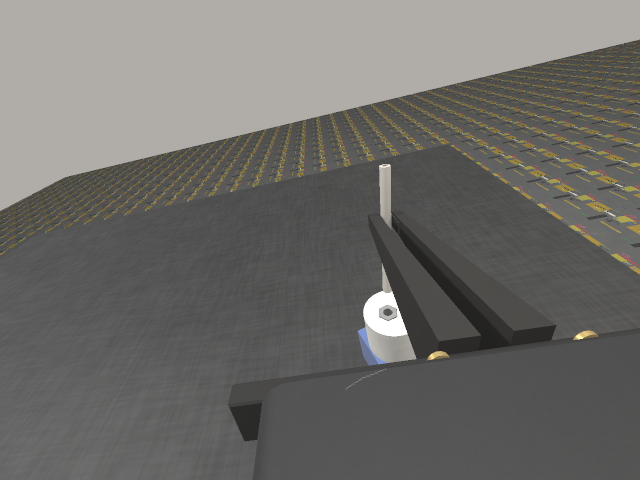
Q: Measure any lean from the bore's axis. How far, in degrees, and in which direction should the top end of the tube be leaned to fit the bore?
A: 4° to the left
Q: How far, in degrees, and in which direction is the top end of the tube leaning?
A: 4° to the right
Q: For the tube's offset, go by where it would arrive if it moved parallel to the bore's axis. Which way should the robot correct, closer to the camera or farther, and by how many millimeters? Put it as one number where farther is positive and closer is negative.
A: -2.4 mm
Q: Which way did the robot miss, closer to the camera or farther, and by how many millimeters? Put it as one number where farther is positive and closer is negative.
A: +2.4 mm
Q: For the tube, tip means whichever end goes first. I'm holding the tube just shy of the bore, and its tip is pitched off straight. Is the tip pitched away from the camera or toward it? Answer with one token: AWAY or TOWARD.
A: TOWARD
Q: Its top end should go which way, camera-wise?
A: Toward the camera.
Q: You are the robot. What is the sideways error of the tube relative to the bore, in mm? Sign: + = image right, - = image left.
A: +1.4 mm
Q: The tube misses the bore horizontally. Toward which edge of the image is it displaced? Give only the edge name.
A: right
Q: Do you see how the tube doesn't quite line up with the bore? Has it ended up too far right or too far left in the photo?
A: It's ended up too far right.
